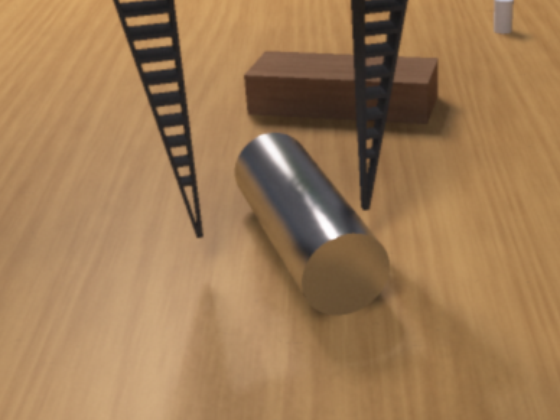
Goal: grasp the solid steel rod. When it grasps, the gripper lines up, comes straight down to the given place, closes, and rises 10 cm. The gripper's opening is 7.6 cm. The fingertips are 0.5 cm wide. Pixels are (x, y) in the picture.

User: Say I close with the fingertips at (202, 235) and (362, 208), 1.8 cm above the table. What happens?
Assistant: It's held firmly, and lifts cleanly.
